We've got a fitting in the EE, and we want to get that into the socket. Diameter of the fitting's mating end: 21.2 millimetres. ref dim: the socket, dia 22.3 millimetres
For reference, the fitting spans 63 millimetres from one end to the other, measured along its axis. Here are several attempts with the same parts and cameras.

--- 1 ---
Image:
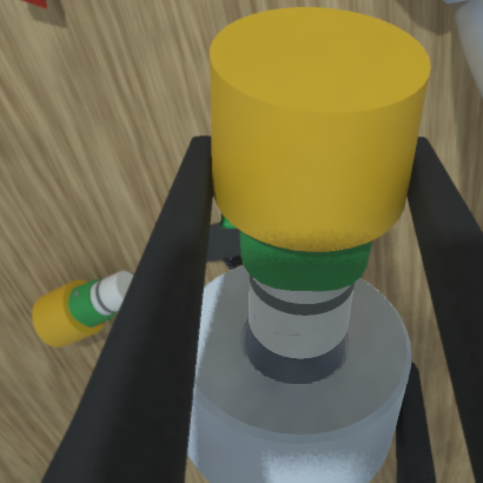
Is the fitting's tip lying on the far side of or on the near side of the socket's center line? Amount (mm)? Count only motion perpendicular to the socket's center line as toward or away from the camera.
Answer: 0 mm
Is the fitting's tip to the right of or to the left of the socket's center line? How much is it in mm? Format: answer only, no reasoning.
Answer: 0 mm
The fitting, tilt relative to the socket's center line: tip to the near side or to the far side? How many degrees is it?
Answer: Far side, 0.2°
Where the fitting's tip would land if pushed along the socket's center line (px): (296, 341)

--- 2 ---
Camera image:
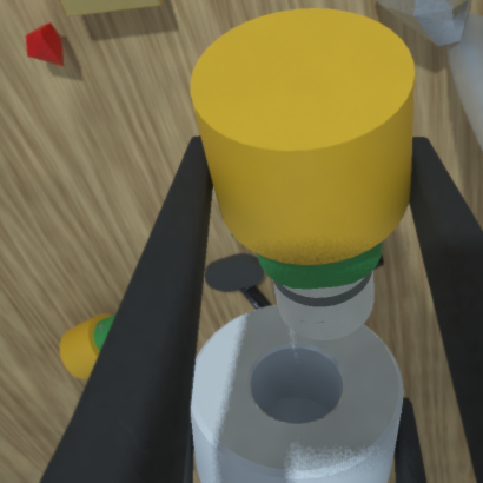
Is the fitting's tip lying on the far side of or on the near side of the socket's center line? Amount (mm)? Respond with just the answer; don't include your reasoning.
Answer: Far side, 1 mm
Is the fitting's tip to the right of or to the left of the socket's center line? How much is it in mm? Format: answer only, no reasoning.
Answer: Right, 6 mm
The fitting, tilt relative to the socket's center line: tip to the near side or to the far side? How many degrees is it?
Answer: Far side, 10.6°
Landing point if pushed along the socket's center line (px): (320, 379)

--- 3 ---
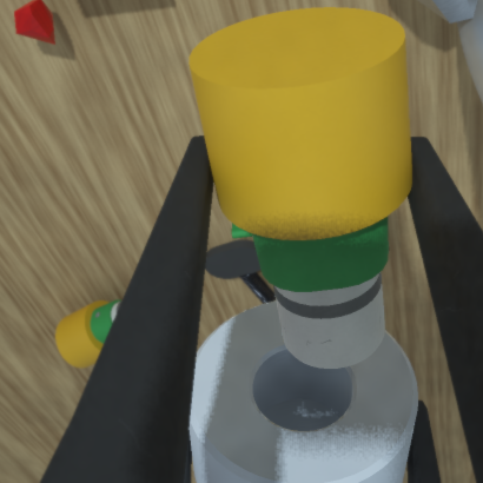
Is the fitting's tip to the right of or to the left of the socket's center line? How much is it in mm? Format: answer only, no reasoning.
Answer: Right, 6 mm
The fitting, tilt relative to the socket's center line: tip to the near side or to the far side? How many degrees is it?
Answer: Near side, 6.2°
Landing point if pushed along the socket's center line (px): (329, 386)

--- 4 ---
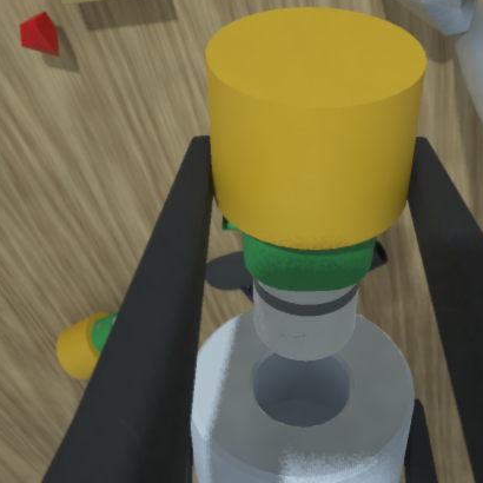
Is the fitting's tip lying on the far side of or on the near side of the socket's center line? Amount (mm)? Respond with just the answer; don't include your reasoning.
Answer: 0 mm
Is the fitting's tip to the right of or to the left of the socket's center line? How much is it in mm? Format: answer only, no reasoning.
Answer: 0 mm
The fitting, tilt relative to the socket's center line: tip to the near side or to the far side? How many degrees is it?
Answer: 0.0°
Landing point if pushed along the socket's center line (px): (301, 382)

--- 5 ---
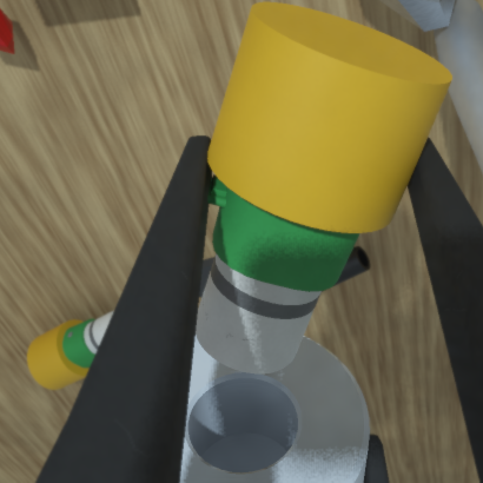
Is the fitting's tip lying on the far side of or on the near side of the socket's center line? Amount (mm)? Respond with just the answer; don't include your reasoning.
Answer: Far side, 8 mm
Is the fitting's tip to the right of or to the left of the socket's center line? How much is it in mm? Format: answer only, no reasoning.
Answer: Right, 1 mm
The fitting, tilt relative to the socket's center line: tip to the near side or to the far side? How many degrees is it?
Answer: Near side, 11.3°
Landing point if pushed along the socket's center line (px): (245, 386)

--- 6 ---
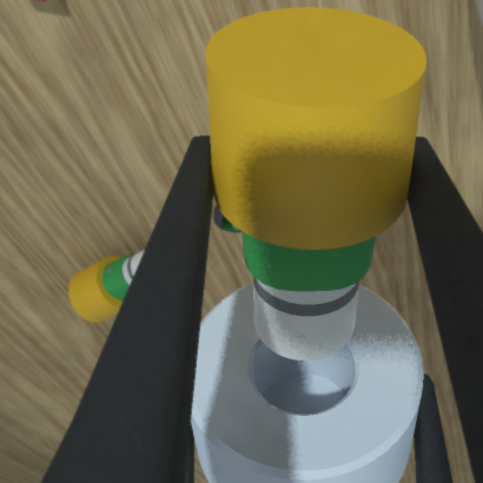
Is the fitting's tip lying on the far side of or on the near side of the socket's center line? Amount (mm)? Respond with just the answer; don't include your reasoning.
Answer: Far side, 5 mm
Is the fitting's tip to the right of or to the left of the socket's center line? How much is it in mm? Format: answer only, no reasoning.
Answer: 0 mm
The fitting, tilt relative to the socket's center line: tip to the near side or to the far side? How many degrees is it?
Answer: Near side, 6.3°
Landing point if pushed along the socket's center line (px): (304, 347)

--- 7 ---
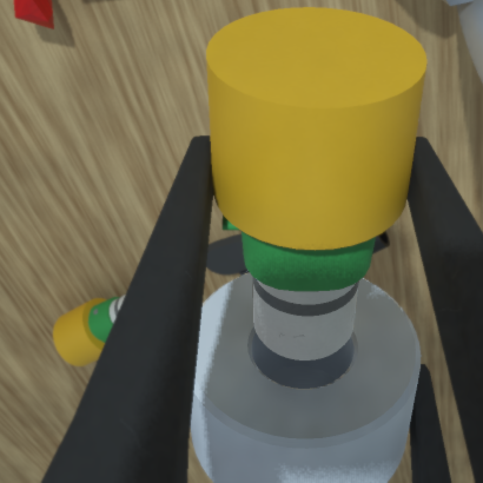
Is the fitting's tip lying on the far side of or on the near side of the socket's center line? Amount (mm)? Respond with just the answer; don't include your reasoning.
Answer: 0 mm
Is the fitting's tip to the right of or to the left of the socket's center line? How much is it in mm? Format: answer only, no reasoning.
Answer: 0 mm
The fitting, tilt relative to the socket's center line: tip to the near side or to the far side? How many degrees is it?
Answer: Far side, 0.2°
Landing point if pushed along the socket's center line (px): (302, 344)

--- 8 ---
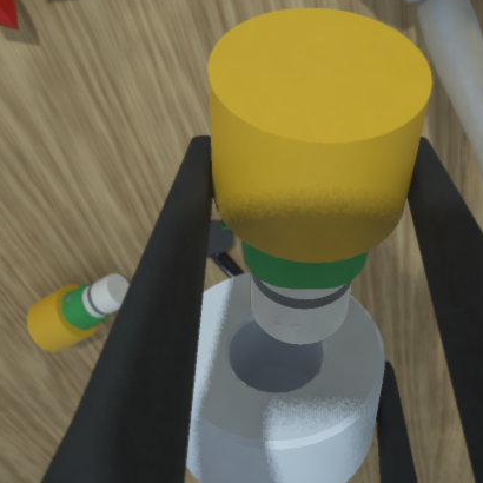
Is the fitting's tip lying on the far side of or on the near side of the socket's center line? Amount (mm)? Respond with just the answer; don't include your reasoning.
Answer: Near side, 1 mm
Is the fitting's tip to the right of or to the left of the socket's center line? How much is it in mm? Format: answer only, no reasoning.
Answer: Right, 5 mm
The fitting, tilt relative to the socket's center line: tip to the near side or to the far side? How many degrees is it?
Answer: Far side, 5.7°
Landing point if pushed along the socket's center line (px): (296, 354)
